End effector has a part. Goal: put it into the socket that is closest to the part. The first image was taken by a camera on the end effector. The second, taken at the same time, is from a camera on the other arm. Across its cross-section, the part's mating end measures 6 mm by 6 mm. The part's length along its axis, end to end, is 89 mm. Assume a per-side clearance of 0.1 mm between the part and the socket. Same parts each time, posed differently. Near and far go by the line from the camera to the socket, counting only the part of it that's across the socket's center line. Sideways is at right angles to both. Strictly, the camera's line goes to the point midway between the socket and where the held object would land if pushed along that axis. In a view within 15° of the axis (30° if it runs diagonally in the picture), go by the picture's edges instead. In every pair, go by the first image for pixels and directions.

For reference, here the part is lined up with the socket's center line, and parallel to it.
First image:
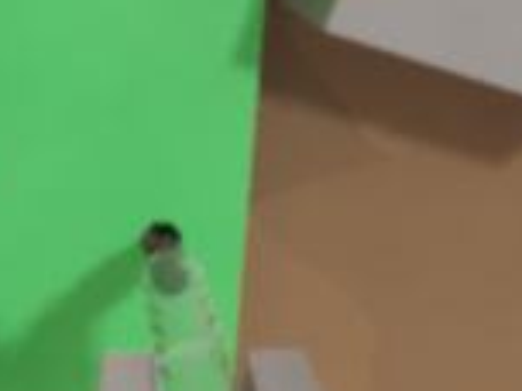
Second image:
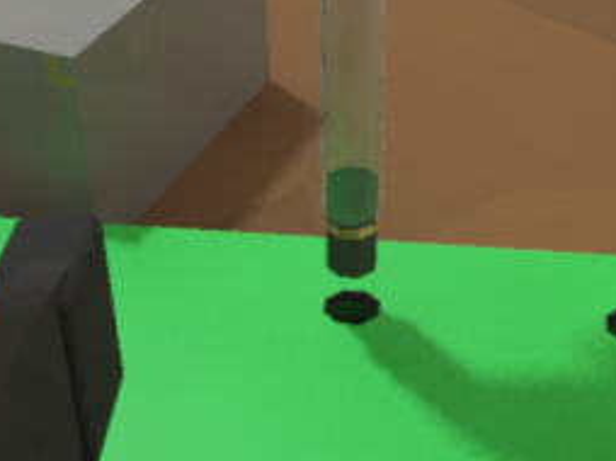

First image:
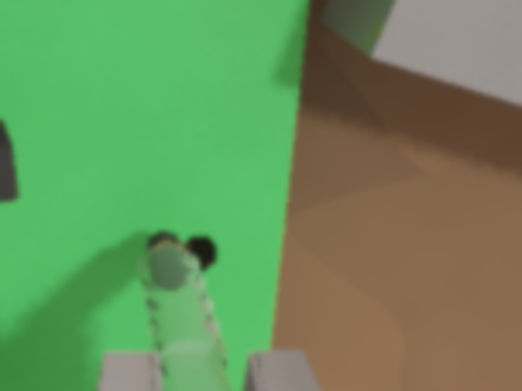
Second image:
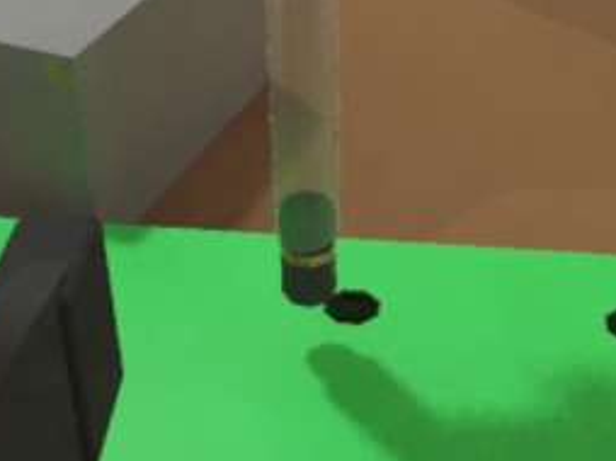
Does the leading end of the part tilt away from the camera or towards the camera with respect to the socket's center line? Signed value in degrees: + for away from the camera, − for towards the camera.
0.0
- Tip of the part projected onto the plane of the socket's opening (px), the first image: x=160, y=231

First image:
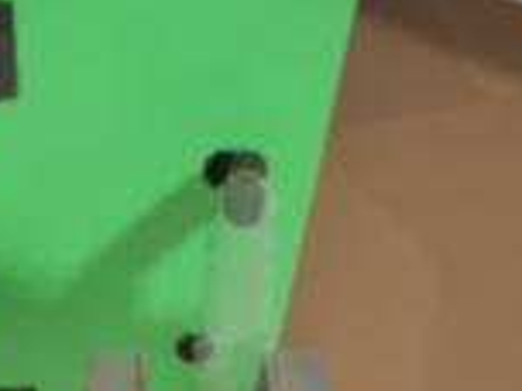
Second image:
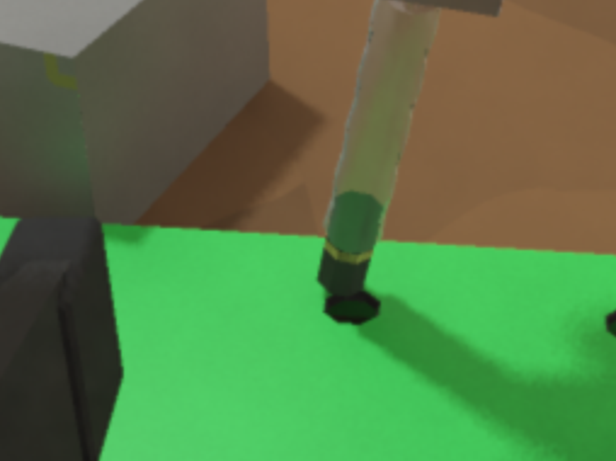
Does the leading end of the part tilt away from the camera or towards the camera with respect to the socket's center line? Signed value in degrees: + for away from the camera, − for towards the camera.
-9.2
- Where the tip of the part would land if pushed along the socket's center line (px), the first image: x=247, y=161

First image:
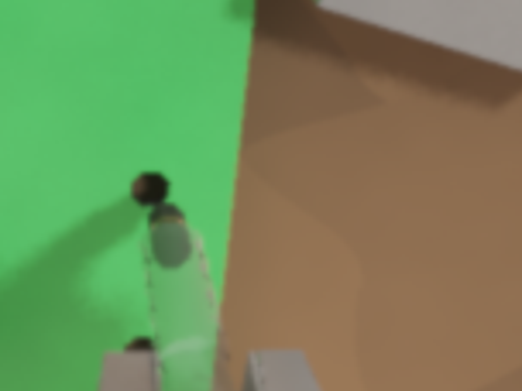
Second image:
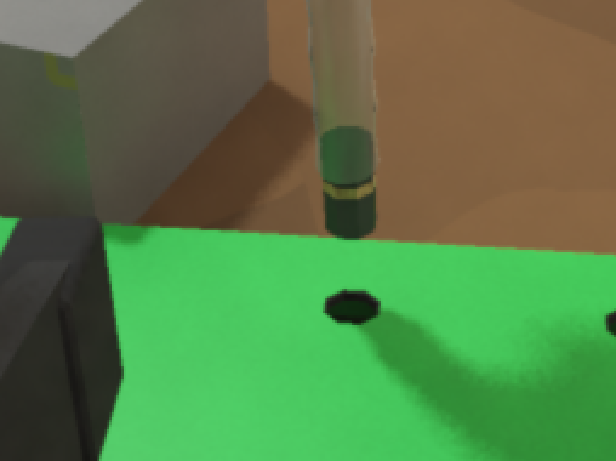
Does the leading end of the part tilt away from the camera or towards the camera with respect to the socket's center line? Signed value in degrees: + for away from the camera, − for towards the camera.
2.6
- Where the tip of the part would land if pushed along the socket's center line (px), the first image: x=160, y=187

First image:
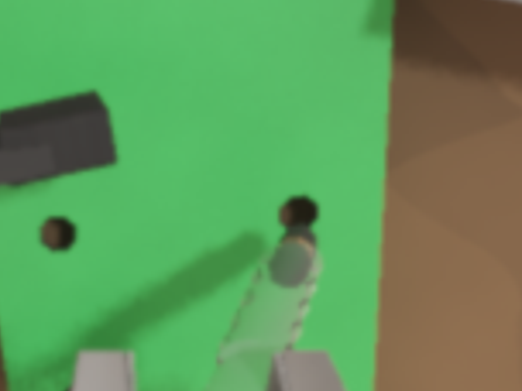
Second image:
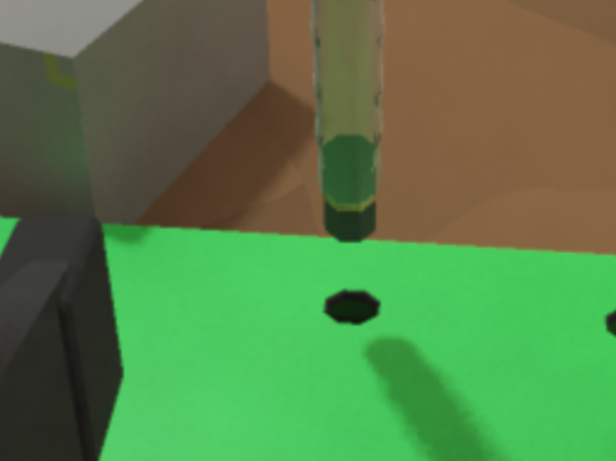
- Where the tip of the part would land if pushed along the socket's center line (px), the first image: x=287, y=214

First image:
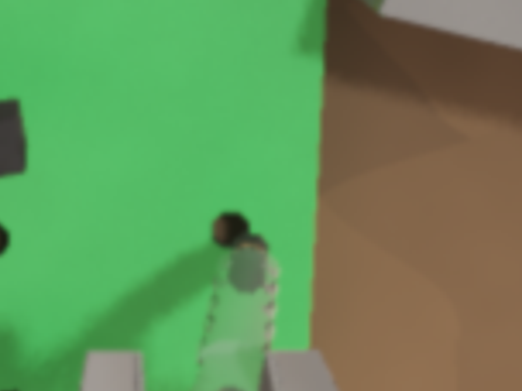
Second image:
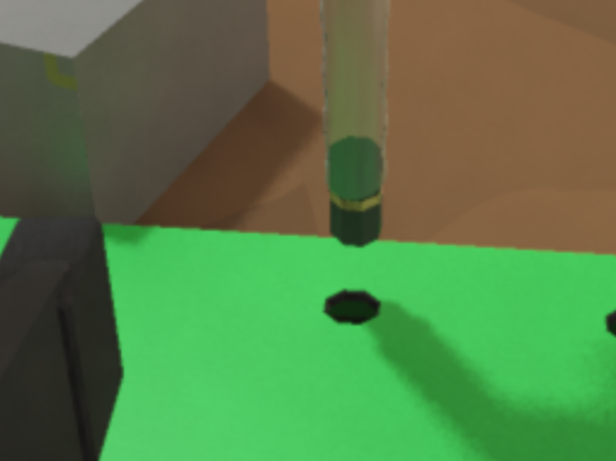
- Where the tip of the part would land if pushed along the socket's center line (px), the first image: x=247, y=230
